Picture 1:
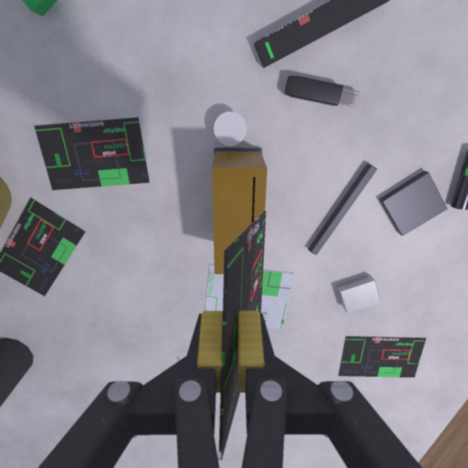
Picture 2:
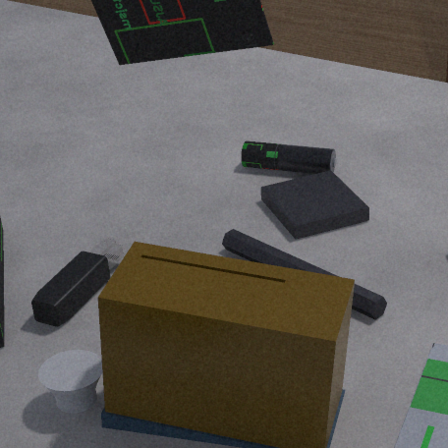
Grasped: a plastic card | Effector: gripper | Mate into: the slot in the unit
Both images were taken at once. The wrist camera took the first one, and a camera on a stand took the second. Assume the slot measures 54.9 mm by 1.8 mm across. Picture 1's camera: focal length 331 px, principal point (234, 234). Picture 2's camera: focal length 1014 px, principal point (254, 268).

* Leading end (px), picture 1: (262, 266)
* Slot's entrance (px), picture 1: (253, 213)
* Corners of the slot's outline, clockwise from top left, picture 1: (252, 177), (255, 177), (253, 246), (250, 246)
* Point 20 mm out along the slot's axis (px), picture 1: (254, 225)
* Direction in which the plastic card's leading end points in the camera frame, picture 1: [0.19, -0.17, 0.97]
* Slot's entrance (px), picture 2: (212, 268)
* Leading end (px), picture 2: (194, 55)
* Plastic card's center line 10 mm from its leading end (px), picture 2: (184, 28)
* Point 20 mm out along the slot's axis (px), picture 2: (212, 222)
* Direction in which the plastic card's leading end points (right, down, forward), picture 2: [0.28, 0.71, 0.65]
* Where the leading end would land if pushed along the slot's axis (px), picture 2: (193, 265)
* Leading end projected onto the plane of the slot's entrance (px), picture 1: (252, 204)
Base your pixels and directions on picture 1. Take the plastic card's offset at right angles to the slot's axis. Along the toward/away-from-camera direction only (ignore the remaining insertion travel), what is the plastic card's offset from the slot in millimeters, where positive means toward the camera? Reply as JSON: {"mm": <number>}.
{"mm": 6.9}
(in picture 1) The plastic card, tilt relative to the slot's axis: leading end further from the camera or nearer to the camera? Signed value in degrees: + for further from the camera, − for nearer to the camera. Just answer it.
17.8
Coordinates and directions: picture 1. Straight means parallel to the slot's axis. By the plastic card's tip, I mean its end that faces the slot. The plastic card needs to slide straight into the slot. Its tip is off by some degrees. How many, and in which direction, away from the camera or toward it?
17.8 degrees, away from the camera.
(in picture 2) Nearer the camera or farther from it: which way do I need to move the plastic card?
Nearer the camera.
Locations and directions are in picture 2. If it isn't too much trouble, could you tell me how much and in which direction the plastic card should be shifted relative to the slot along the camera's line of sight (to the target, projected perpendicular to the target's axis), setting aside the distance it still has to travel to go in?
1.7 mm toward the camera
